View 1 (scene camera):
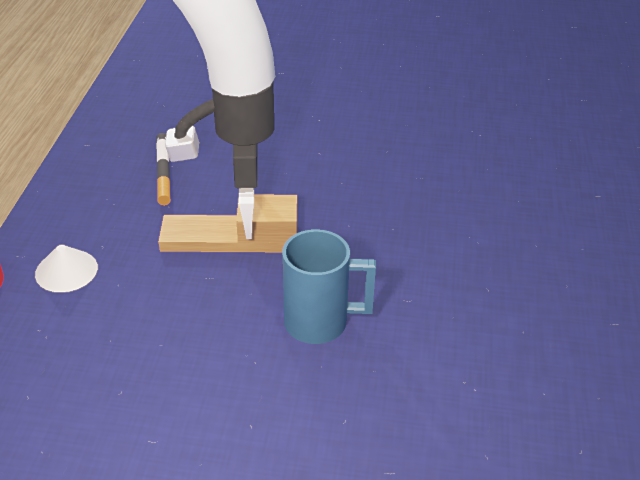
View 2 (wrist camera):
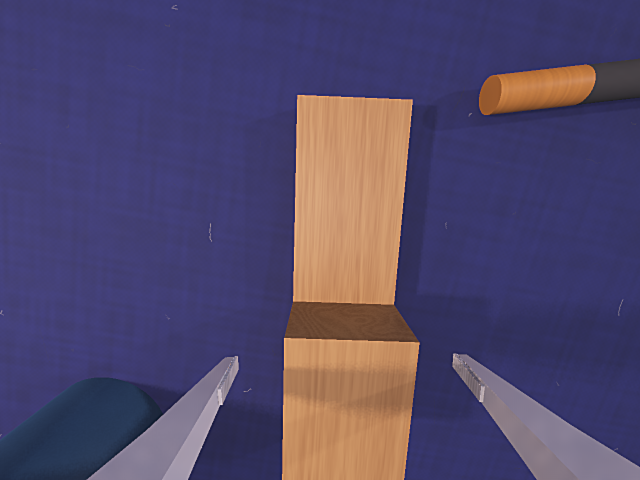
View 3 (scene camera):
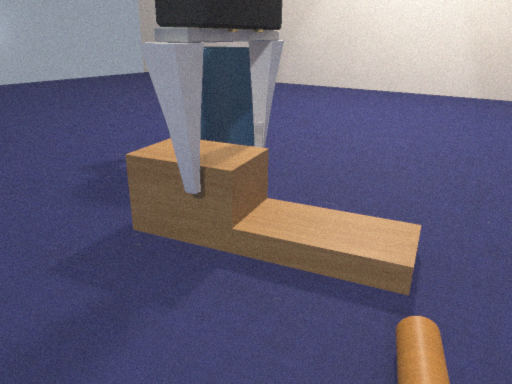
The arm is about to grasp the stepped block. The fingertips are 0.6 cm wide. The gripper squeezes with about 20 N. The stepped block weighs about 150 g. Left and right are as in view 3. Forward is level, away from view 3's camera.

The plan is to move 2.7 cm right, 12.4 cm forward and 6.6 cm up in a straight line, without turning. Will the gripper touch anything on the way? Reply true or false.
false
